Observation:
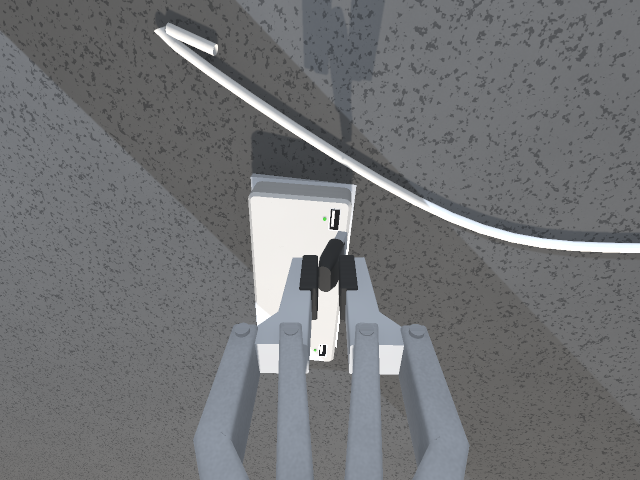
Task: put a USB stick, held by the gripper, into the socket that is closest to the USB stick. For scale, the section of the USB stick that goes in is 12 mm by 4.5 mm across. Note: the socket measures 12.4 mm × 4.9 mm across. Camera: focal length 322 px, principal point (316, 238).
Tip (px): (342, 241)
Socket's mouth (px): (334, 219)
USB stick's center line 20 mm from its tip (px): (331, 264)
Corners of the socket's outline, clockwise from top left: (330, 208), (340, 209), (338, 230), (329, 229)
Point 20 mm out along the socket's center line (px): (333, 239)
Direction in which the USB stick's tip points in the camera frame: [0.31, -0.48, 0.82]
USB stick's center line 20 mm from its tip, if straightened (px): (342, 266)
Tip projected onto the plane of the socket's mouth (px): (342, 225)
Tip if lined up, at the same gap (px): (333, 236)

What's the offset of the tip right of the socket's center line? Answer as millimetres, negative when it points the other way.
4.5

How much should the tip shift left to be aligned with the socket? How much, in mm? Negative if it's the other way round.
4.5

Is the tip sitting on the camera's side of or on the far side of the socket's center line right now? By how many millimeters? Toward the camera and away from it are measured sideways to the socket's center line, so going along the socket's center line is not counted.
3.2 mm to the far side

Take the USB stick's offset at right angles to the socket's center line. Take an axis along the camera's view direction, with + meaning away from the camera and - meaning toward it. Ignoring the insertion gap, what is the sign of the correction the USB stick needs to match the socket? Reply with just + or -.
-

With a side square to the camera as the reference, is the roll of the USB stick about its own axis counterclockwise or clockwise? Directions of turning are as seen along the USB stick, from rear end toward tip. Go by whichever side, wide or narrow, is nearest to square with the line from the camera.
Counterclockwise

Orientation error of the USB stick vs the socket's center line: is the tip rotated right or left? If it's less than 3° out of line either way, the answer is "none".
Right

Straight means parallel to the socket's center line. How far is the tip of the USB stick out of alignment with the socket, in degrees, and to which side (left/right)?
13 degrees, right
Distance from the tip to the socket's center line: 5.5 mm
